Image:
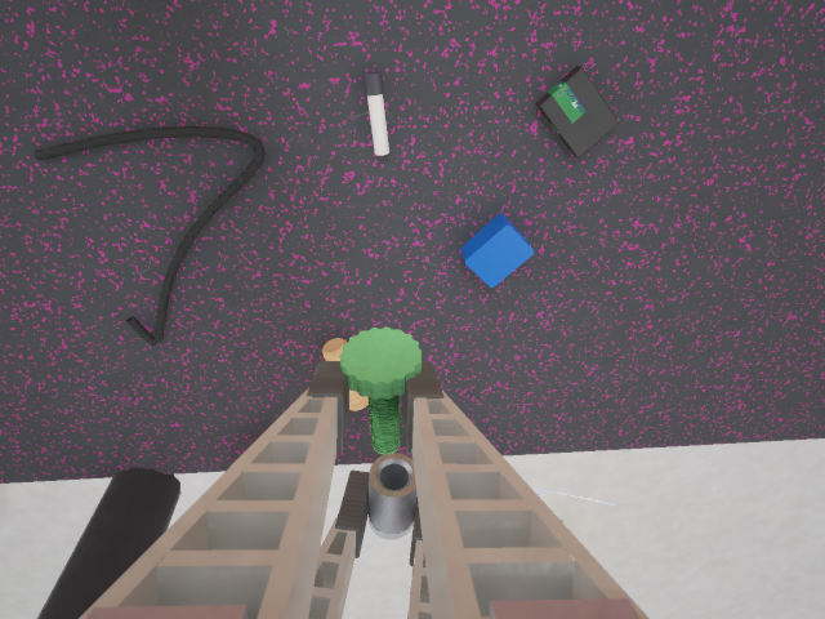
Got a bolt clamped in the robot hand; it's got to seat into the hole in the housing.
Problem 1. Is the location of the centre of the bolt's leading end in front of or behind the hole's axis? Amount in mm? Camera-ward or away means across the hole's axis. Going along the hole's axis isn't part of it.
2.1 mm in front
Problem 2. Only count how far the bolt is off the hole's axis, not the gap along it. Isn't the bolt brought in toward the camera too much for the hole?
Yes
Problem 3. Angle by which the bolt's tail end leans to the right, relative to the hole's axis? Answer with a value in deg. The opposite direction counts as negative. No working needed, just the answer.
-4
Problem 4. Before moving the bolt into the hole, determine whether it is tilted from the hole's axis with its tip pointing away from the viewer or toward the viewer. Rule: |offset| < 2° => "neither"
neither
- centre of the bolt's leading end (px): [386, 443]
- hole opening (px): [394, 474]
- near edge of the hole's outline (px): [393, 487]
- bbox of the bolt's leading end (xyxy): [372, 432, 400, 455]
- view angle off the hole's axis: 33°
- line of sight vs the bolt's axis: 37°
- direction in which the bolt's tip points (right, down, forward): [0.00, 0.79, 0.62]
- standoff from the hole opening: 21.5 mm
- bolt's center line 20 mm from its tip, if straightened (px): [388, 405]
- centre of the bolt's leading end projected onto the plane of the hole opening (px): [384, 478]
